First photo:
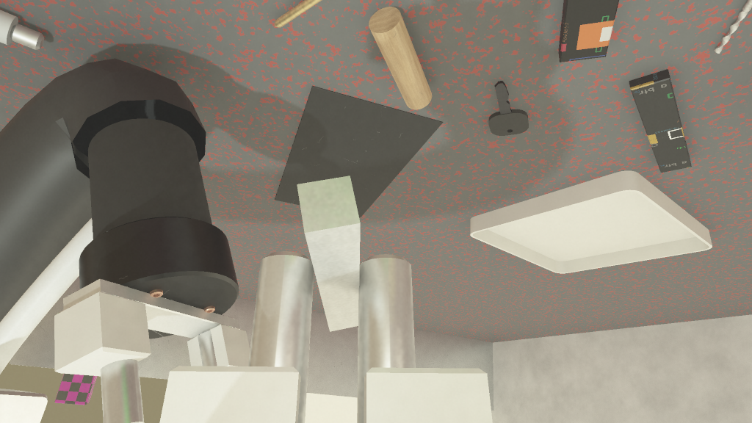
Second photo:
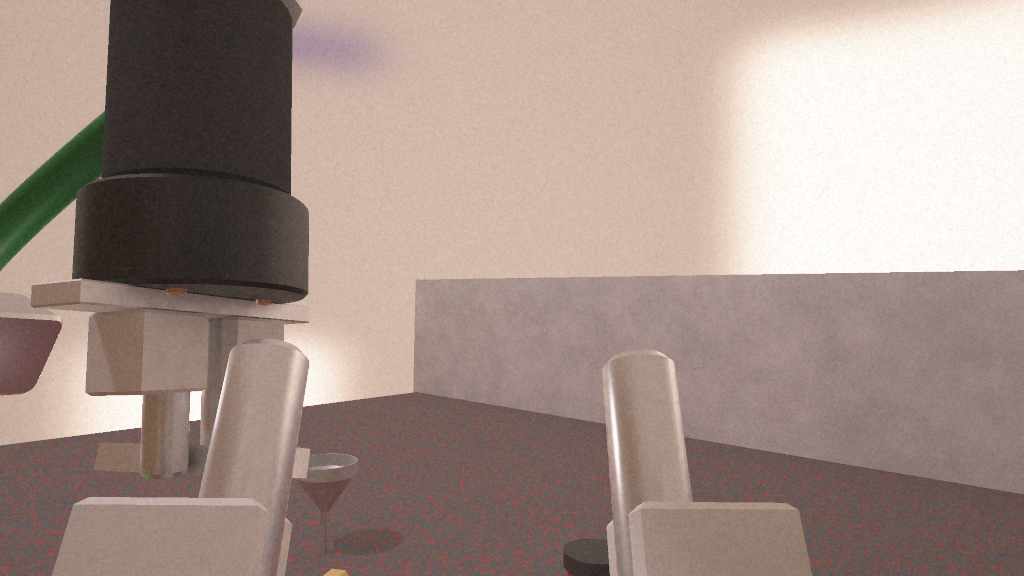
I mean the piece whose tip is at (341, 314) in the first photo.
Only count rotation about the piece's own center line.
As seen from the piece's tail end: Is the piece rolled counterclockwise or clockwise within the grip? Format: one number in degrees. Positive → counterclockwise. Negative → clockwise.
+12
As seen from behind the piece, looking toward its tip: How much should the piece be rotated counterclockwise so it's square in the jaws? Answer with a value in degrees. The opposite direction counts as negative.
-12
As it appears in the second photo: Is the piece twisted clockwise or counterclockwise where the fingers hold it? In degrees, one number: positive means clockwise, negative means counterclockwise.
+12
